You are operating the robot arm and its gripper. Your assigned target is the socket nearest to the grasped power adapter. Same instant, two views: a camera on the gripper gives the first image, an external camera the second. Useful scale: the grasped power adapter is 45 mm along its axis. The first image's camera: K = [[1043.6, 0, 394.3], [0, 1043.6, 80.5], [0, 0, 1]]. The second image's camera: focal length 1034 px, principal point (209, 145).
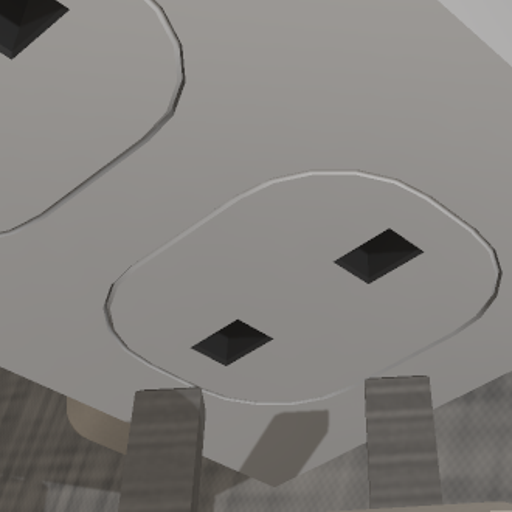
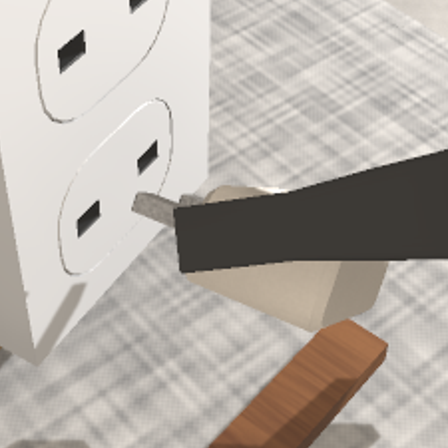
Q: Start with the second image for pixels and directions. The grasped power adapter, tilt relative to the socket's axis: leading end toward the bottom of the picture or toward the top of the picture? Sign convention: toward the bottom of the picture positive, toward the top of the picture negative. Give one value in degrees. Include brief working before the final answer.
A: Leading end at (162, 201)
30 mm back along its center line: (290, 251)
If it were straight, that would be at (287, 259)
The difference has a component of 8.7 px toward the top of the picture
At about 5.0 px/mm, that's 8.7 / 5.0 = 1.7 mm
Its rear end leans asin(1.7 / 30) = 3° that way, so its leading end points toward the bottom of the picture
Final answer: 3
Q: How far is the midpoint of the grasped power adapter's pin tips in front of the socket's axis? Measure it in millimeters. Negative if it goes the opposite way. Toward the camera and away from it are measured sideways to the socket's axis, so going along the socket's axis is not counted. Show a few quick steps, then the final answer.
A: The second image: leading end at (162, 201), socket at (119, 187)
The first image: leading end at (284, 391), socket at (302, 301)
Let g be the gap along the axis, d the offset away from the second image's camera, and s the offset downward in the second image
s ≈ -1.2 mm
In the second image it looks 9.6 mm out along the axis: 0.9 g + 0.44 d = 9.6
In the first image it looks -1.6 mm across the axis (right is positive): 0.99 d - 0.12 s = -1.6
Solving: g = 11.5 mm, d = -1.8 mm
Final answer: 1.8
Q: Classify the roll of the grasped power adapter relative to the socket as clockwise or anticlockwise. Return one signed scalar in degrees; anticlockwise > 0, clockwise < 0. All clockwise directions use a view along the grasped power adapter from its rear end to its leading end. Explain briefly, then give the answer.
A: Across its leading end, its midline runs from (159, 210) to (165, 192)
Matched to the socket, that would run from (163, 208) to (162, 194)
So it's rolled about 42° clockwise
Final answer: -42
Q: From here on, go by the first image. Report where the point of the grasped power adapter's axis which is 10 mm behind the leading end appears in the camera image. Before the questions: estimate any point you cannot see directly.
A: (282, 486)
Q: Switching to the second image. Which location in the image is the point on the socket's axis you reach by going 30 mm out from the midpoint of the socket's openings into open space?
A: (237, 243)
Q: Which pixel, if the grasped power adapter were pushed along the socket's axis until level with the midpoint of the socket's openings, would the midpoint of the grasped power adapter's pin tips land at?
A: (118, 180)
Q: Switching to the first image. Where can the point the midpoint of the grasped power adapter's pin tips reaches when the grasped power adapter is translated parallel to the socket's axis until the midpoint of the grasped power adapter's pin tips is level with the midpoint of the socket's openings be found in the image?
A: (287, 294)
